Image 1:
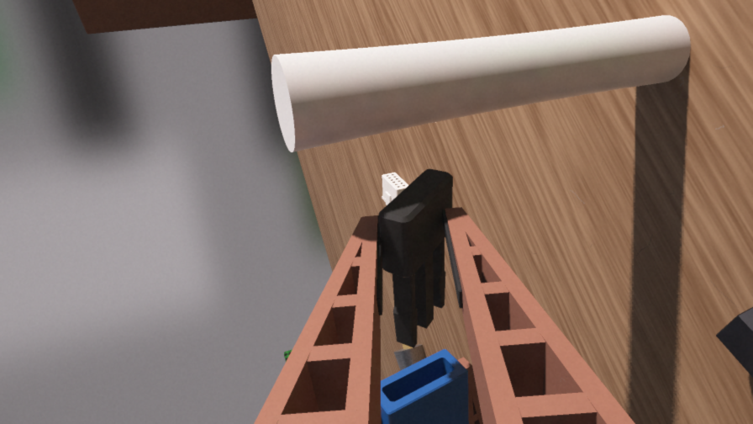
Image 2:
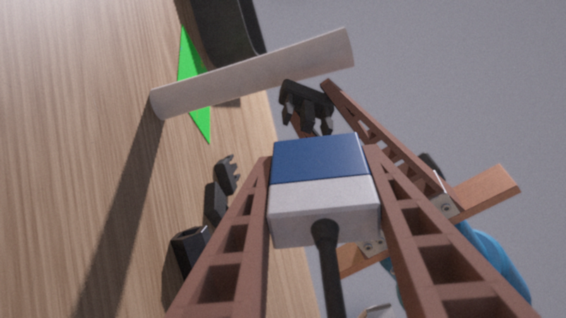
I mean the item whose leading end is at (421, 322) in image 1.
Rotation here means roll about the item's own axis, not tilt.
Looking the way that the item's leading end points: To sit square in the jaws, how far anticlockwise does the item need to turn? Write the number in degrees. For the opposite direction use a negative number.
+31
